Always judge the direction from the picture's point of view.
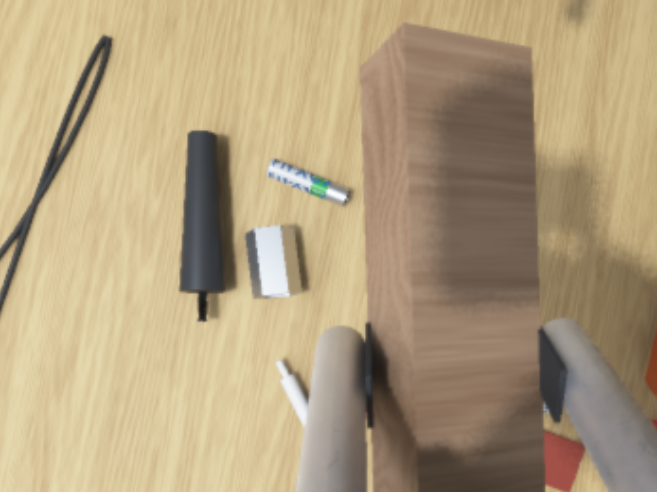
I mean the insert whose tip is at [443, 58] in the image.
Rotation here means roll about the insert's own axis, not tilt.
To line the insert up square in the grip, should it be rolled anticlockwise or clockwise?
anticlockwise
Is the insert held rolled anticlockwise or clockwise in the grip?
clockwise
